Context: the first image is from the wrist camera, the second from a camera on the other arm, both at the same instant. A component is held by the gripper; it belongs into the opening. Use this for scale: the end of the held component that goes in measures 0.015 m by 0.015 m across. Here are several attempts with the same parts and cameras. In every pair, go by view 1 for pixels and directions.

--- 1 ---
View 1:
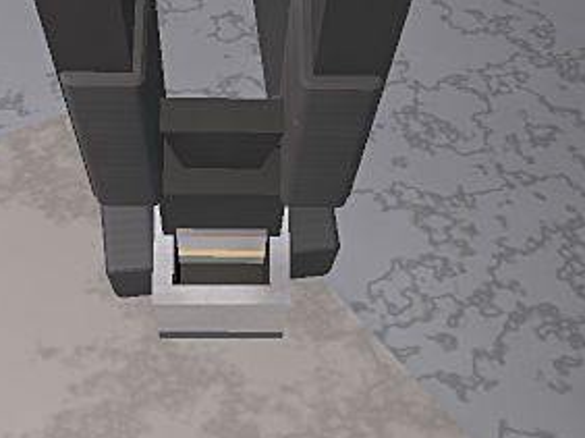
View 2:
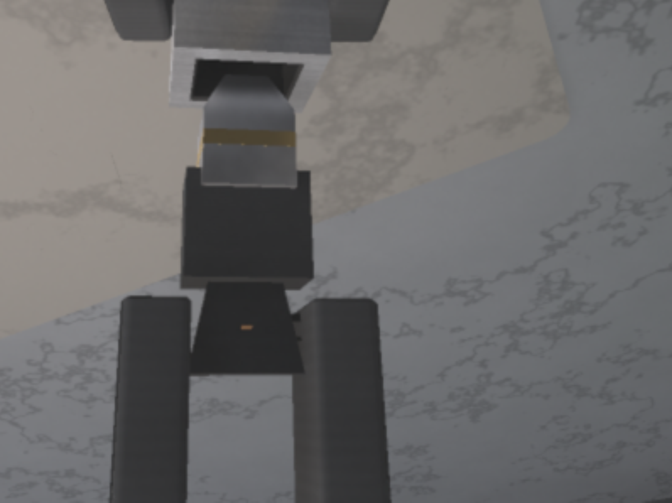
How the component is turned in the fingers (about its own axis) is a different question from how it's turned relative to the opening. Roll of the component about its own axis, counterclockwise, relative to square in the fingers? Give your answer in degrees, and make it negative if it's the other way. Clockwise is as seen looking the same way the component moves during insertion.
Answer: 0

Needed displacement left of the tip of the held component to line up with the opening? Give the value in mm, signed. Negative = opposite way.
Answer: 0

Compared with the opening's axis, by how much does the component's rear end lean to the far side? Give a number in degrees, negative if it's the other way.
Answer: 0

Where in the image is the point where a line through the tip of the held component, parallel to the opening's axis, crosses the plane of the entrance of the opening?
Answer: (221, 239)

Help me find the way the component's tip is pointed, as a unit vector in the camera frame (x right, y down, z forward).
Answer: [-0.04, 0.34, 0.94]

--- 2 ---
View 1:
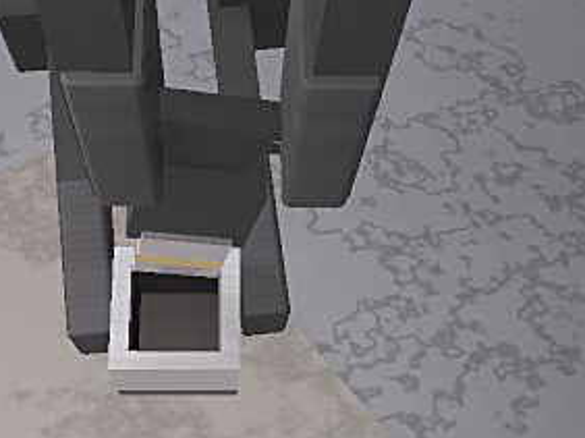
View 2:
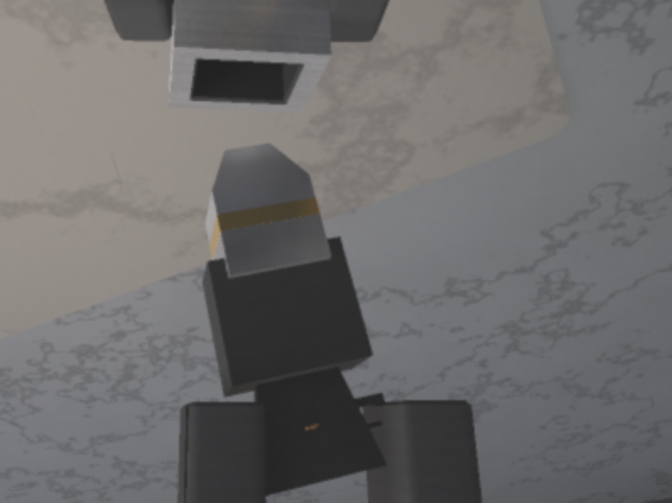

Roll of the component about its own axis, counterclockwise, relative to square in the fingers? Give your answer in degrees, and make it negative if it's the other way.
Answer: 1

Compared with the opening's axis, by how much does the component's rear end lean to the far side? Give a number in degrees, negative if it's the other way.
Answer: 3

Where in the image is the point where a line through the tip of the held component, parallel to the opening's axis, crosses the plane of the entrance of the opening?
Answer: (173, 280)

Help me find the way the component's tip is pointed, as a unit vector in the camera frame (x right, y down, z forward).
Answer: [-0.24, 0.42, 0.88]

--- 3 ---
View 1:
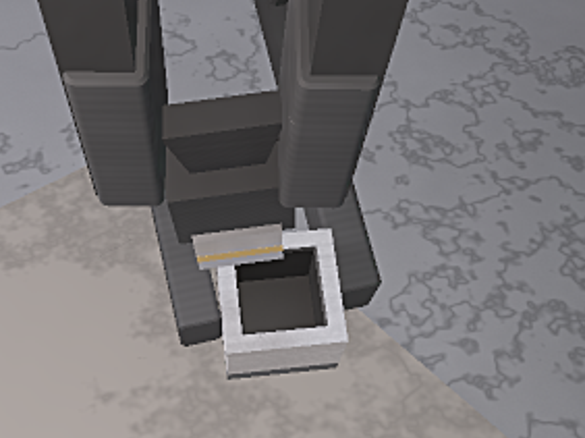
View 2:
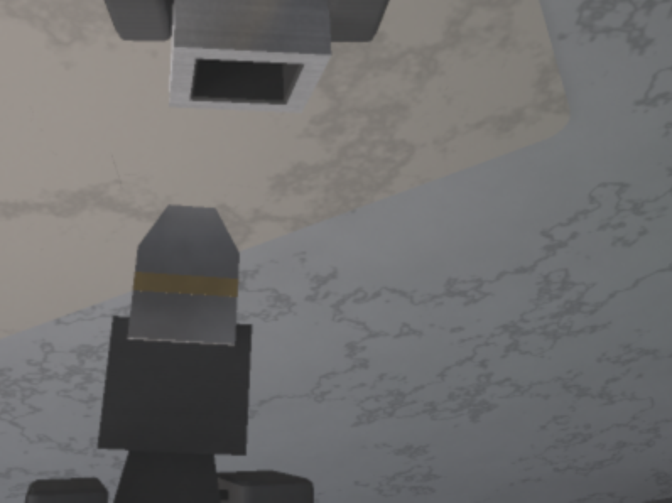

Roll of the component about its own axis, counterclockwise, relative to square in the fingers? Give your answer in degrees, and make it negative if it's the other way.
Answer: 7

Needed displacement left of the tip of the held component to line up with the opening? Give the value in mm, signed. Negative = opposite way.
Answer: -9

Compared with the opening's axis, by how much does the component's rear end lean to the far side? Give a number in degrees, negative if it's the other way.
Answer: 0

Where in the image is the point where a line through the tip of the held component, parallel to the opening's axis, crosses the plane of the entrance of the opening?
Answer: (237, 282)

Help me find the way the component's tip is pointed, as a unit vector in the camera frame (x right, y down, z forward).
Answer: [0.03, 0.35, 0.93]

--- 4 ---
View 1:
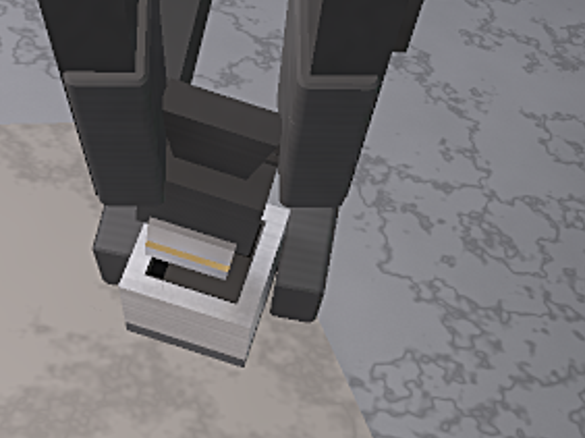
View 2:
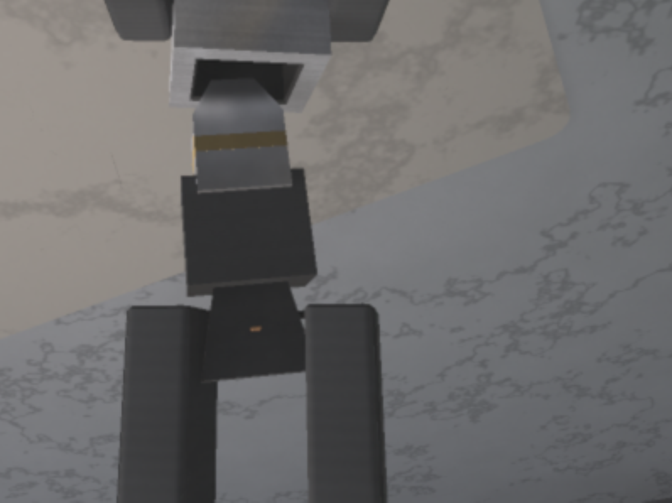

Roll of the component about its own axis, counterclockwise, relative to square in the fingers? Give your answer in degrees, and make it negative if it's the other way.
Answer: -16

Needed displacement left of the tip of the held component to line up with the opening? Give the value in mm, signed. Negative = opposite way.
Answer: -2

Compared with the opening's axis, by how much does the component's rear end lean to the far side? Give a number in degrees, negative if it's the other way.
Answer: -1

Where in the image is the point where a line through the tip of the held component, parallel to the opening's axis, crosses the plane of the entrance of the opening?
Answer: (193, 249)

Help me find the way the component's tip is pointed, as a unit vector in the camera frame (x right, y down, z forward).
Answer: [-0.15, 0.39, 0.91]

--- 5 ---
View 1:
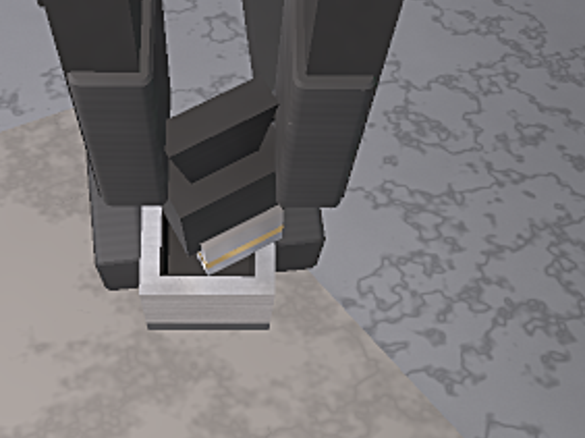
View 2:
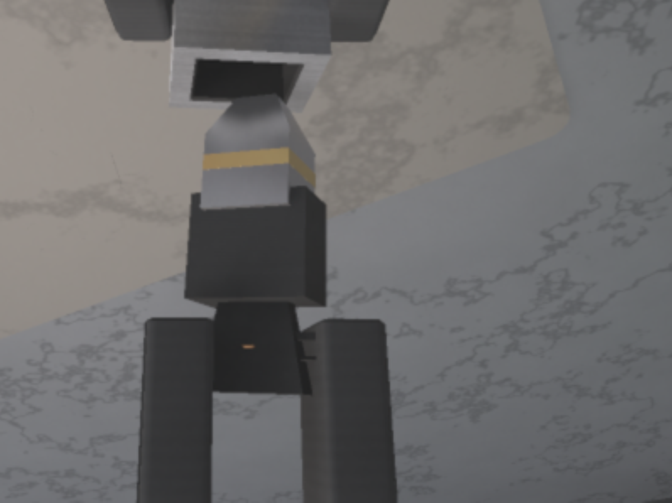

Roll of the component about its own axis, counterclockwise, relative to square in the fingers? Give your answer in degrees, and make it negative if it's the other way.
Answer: 28

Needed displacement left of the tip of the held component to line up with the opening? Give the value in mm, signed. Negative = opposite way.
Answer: 4

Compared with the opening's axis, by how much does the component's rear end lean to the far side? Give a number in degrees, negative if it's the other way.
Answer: -1

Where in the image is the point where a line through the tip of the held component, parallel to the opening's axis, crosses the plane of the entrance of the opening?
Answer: (227, 243)

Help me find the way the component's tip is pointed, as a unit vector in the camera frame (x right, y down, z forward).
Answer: [0.00, 0.34, 0.94]
